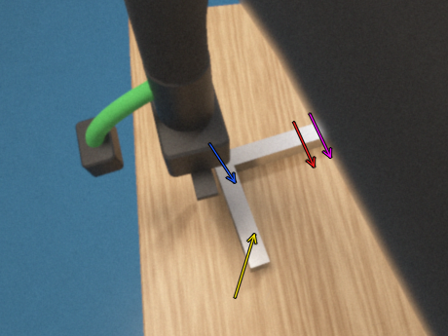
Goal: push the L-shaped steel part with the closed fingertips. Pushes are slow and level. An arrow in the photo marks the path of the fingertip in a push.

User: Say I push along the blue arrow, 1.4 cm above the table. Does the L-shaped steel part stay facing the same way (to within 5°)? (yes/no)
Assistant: no
